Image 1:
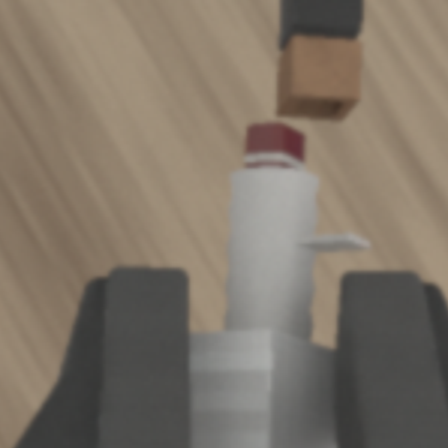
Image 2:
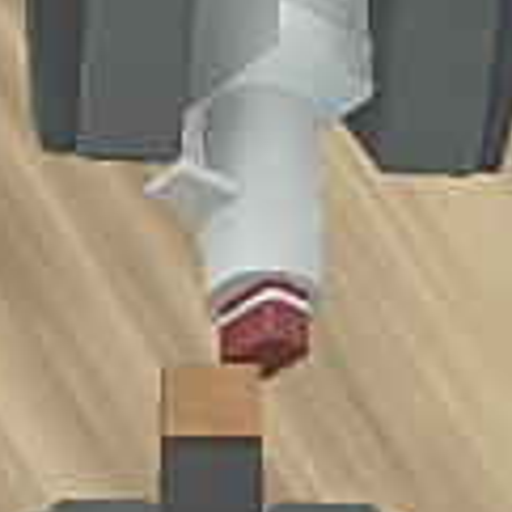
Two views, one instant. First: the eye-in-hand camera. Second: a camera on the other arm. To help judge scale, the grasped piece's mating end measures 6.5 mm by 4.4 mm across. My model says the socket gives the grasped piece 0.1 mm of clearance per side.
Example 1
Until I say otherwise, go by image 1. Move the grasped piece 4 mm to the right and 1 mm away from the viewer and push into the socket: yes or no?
No. Turn the grasped piece 37° clockwise, as seen from its tail end. Then make that move, and slide it straight in.

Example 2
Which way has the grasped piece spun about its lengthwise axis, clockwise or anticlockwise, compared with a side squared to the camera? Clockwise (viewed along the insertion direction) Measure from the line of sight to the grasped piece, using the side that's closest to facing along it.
anticlockwise

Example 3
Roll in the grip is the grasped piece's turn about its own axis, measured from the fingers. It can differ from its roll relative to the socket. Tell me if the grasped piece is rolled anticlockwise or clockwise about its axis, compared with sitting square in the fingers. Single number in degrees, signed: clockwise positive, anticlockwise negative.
-31

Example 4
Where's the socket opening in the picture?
(317, 108)

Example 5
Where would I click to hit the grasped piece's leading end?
(276, 130)

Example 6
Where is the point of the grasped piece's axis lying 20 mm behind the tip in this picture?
(268, 324)

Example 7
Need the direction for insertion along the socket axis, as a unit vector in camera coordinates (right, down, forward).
[0.05, -0.99, 0.15]

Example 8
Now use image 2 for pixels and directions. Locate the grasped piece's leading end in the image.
(265, 359)

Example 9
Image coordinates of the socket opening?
(208, 395)

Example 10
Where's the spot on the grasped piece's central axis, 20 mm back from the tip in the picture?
(259, 136)

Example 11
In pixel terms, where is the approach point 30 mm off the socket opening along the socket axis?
(204, 64)

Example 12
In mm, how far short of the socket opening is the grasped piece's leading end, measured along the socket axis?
3 mm

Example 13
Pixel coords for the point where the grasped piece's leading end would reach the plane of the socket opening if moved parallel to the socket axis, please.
(266, 392)

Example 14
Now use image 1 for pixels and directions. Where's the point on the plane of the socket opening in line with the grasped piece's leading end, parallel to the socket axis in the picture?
(277, 103)
